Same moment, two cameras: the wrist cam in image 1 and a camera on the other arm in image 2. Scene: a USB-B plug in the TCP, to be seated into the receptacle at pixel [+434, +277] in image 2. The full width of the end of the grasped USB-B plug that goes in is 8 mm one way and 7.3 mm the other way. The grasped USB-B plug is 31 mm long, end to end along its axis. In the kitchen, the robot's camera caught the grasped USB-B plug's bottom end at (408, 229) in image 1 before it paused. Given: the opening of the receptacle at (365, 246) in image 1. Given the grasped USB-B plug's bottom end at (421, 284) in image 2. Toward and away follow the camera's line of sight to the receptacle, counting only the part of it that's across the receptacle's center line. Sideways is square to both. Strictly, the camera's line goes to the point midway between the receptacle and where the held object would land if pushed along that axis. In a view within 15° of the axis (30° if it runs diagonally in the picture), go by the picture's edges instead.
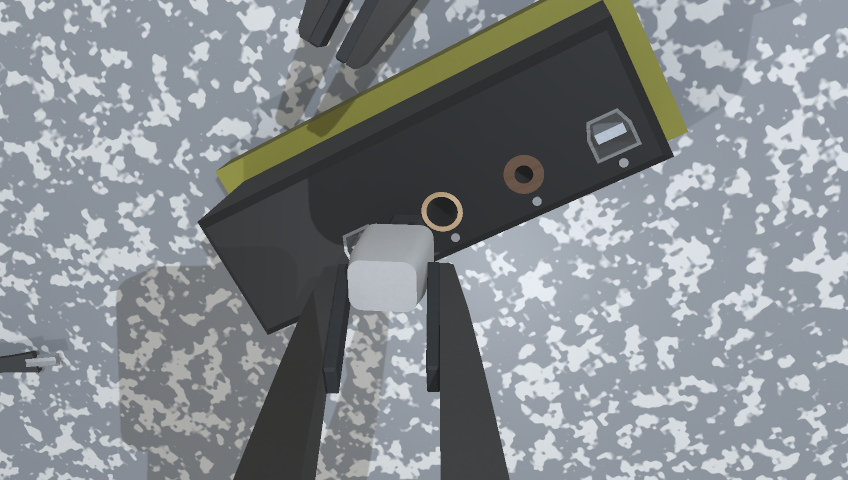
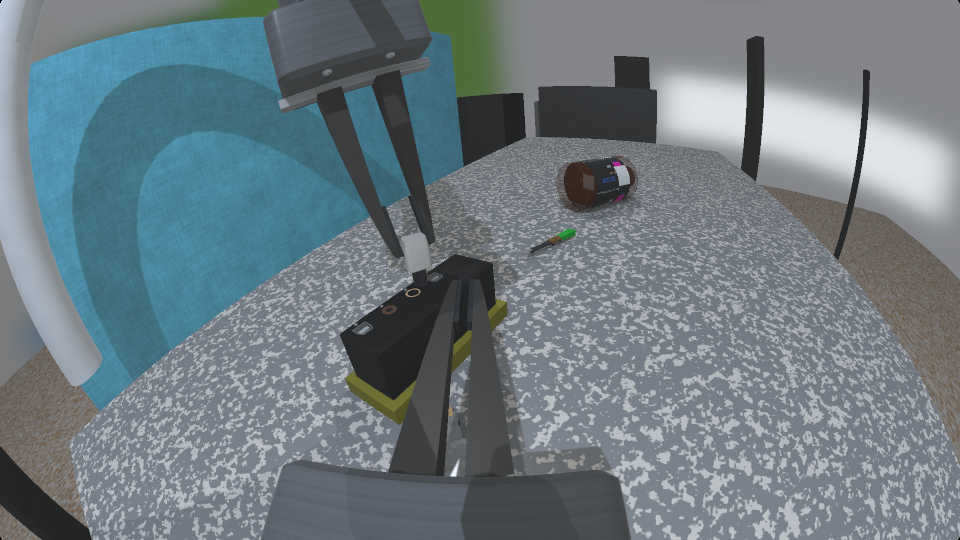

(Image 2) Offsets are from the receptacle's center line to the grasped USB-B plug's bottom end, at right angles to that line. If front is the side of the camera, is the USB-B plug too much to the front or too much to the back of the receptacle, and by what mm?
Too much to the front, 8 mm.
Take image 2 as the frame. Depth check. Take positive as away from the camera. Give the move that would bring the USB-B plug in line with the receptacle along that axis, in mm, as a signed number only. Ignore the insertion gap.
+8
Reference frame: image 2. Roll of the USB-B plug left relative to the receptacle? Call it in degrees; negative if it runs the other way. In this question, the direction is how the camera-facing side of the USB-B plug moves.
27
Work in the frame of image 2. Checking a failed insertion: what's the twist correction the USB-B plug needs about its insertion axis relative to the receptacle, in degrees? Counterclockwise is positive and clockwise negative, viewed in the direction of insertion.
27°
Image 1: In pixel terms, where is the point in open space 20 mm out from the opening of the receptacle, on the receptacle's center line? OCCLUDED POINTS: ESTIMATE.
(345, 281)
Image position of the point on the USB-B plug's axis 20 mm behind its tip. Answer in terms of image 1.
(392, 263)
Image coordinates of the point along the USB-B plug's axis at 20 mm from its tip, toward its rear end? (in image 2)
(416, 254)
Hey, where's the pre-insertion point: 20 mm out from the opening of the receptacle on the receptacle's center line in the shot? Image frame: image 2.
(429, 249)
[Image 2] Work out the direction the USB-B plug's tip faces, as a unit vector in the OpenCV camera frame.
[0.08, 0.87, 0.48]
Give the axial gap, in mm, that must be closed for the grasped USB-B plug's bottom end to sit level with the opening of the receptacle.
1 mm
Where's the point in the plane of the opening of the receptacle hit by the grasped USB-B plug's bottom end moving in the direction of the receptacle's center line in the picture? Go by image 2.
(422, 285)
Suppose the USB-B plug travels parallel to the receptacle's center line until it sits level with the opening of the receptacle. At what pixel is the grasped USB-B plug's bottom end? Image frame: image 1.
(409, 227)
